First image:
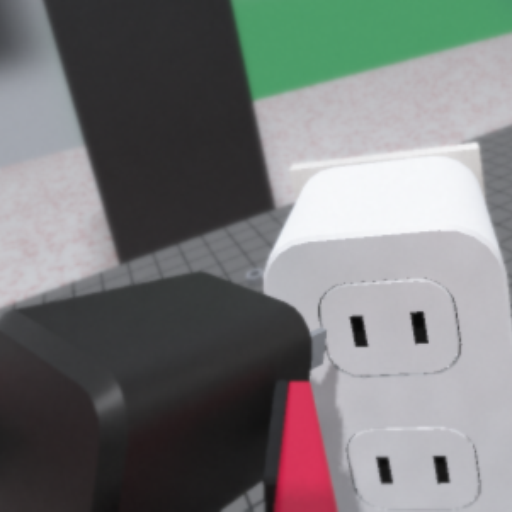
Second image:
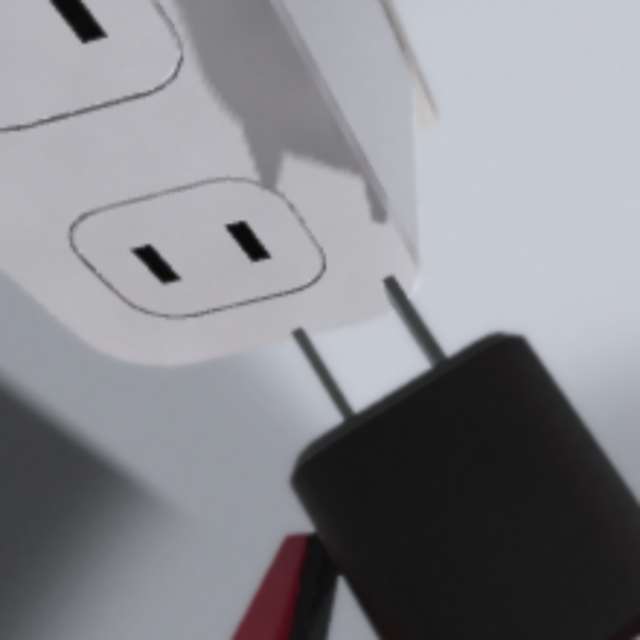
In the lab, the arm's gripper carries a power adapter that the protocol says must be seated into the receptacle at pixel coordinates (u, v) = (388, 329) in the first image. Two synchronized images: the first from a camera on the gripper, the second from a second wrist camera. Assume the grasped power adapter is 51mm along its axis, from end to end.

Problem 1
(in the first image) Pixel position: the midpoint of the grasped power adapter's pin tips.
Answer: (296, 334)
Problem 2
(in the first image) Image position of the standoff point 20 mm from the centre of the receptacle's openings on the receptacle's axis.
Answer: (384, 405)
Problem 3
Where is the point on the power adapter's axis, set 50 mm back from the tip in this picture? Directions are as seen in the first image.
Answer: (33, 443)
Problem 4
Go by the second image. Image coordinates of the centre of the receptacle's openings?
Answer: (202, 253)
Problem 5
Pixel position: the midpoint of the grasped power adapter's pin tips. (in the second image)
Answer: (345, 309)
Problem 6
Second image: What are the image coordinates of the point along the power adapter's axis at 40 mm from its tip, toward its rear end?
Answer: (520, 587)
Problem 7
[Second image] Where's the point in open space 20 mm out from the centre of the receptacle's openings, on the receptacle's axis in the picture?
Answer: (182, 385)
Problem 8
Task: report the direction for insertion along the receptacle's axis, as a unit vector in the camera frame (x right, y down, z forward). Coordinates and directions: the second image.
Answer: [-0.11, -0.78, 0.62]
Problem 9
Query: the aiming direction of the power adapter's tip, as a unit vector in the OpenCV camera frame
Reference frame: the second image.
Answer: [-0.56, -0.79, 0.27]
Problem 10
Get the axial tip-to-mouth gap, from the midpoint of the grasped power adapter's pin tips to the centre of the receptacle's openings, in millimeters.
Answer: 8.9 mm
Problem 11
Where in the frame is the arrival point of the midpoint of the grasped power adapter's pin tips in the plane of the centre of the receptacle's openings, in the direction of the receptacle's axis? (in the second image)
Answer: (346, 256)
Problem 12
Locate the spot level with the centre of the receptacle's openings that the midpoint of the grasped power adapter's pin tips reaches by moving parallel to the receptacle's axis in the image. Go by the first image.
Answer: (305, 306)
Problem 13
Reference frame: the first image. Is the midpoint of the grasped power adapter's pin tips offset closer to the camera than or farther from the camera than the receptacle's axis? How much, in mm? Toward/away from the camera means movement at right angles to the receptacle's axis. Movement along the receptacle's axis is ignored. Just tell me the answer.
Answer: closer, 1.2 mm
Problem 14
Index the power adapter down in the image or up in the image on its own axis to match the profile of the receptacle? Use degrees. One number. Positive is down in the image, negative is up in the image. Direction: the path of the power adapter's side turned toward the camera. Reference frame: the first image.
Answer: -10
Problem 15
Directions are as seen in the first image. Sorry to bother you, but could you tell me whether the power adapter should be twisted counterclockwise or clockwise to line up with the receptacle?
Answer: Counterclockwise
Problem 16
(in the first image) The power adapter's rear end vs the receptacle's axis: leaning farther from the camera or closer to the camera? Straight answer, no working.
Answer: closer
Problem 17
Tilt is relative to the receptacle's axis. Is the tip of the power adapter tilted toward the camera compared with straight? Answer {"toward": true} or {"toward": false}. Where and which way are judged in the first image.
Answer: {"toward": false}
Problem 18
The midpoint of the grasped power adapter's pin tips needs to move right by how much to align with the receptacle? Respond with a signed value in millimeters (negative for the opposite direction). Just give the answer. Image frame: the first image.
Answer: 18.0
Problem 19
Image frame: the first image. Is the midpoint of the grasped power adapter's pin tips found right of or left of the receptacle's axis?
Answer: left
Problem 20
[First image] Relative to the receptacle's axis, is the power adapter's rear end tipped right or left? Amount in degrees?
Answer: left, 29°
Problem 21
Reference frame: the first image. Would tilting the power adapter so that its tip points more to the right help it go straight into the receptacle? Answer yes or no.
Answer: no
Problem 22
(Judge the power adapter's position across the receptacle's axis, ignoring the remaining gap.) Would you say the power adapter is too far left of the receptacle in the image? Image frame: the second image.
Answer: No
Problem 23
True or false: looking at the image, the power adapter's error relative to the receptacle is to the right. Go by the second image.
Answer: True
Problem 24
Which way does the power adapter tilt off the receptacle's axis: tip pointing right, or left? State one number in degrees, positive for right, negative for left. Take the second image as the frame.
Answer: -31
